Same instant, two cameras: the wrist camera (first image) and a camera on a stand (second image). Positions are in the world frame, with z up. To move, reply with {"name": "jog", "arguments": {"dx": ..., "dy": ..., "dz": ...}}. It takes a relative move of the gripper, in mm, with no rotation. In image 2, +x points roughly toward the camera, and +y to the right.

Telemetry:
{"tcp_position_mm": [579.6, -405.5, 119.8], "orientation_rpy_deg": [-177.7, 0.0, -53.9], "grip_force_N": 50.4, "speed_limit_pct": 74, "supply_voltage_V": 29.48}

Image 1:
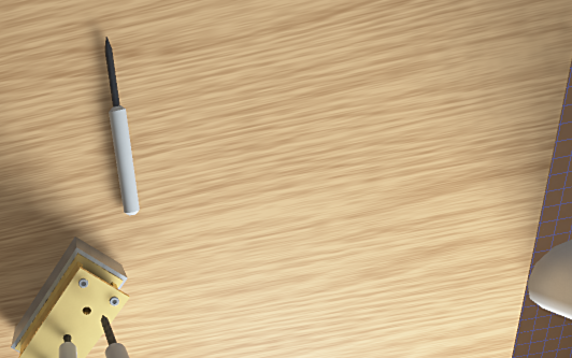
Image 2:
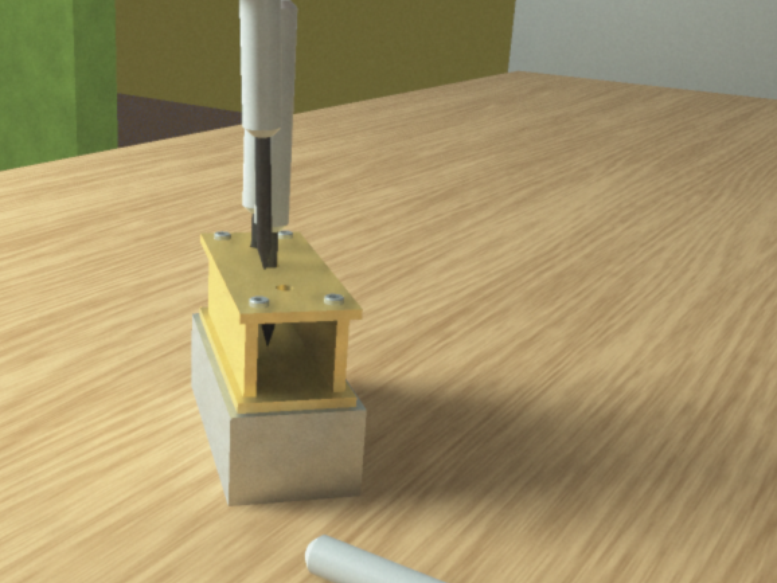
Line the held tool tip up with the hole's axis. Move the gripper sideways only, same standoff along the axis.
{"name": "jog", "arguments": {"dx": -4.8, "dy": 5.6, "dz": 0.0}}
